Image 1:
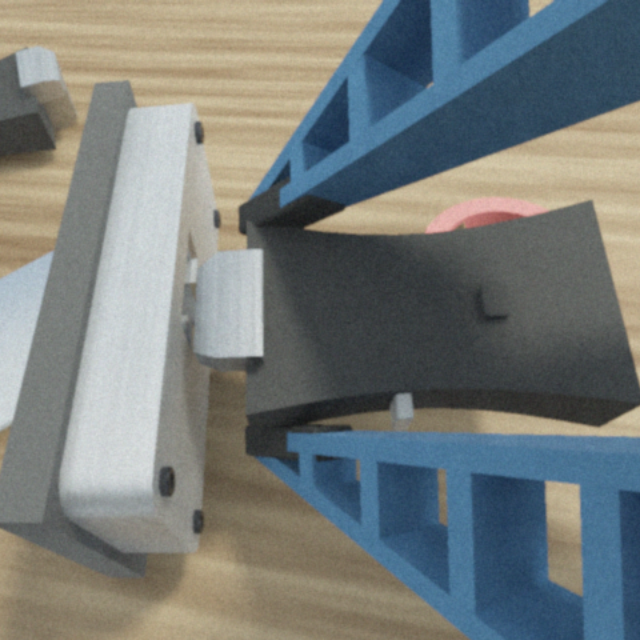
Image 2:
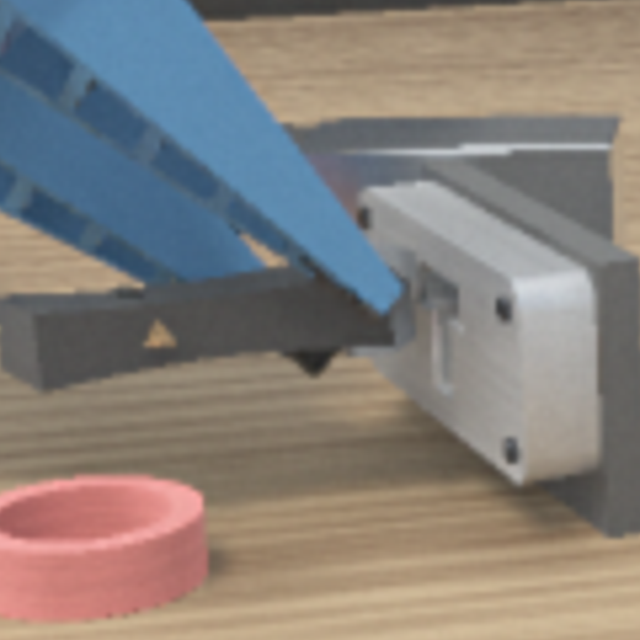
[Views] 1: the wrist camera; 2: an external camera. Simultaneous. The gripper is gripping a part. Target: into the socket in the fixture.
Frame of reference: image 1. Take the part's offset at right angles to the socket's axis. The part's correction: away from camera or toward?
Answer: Away from the camera.
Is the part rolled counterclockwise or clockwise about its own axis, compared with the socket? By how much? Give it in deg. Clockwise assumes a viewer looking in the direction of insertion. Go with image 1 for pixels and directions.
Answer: counterclockwise, 8°
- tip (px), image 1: (203, 330)
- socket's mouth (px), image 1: (196, 309)
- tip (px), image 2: (406, 292)
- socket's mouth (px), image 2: (440, 332)
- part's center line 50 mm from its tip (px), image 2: (125, 328)
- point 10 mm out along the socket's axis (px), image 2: (385, 340)
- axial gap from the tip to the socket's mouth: 3.0 mm
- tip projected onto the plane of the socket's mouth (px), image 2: (422, 290)
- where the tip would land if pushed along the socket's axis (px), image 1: (187, 331)
